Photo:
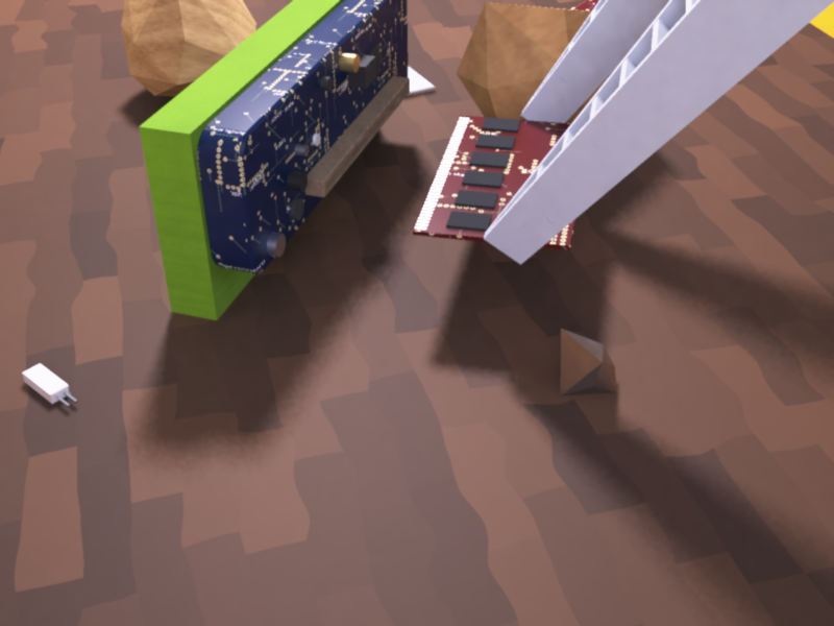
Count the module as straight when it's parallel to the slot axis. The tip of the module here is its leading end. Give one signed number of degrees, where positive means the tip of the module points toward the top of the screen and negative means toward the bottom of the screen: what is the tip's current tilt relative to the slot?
-3

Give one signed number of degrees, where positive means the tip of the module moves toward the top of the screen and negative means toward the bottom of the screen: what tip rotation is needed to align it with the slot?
3

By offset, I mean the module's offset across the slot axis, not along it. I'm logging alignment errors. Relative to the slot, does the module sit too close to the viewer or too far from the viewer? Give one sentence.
It sits too close to the viewer.

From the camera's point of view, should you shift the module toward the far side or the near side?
The far side

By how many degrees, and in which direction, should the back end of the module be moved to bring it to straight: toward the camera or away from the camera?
6°, toward the camera

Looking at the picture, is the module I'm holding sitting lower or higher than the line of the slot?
lower

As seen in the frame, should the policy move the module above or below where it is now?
Above

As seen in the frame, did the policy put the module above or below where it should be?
Below
